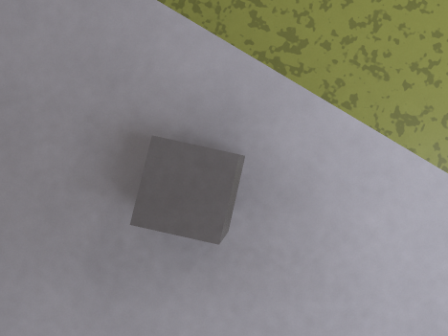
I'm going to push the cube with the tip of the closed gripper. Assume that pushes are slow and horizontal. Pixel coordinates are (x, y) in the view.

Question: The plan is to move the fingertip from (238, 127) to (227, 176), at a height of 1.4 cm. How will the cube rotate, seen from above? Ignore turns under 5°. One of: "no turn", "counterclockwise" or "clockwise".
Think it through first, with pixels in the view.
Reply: In the view, it goes mostly down.
The center of mass is at (193, 187).
The push's line passes right of the center of mass.
Pushing down, right of the center of mass, turns it clockwise.
Answer: clockwise
